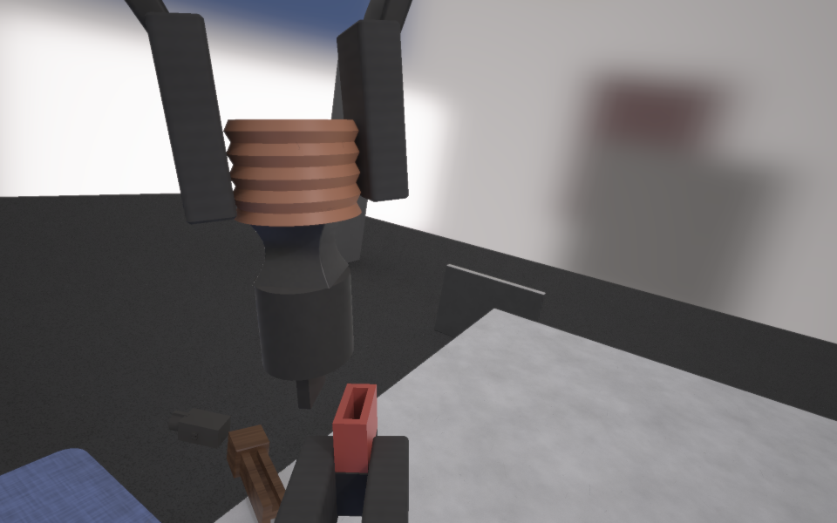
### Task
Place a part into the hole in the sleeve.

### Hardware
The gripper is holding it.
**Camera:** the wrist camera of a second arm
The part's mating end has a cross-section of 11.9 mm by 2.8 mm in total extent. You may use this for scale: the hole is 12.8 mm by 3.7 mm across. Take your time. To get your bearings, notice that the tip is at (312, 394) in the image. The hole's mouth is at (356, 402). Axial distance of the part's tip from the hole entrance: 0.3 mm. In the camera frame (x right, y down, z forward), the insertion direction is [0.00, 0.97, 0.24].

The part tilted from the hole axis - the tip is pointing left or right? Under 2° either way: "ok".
ok
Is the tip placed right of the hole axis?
No
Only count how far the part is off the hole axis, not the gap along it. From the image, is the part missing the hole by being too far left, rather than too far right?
Yes
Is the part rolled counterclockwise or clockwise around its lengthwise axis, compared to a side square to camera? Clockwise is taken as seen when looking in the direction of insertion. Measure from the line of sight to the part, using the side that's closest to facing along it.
Clockwise
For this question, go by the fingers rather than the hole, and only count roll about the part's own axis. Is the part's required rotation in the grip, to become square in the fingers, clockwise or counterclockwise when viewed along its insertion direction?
Counterclockwise
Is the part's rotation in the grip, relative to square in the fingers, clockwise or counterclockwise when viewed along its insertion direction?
Clockwise
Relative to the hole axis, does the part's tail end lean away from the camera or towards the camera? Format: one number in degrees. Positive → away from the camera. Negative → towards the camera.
-2
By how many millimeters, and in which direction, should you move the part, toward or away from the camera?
4.8 mm toward the camera
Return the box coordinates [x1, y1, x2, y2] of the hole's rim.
[342, 387, 368, 419]
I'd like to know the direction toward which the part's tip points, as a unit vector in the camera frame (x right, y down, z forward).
[0.00, 0.96, 0.28]
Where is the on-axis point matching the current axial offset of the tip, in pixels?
(356, 401)
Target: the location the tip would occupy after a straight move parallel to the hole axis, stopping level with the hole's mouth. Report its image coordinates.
(312, 395)
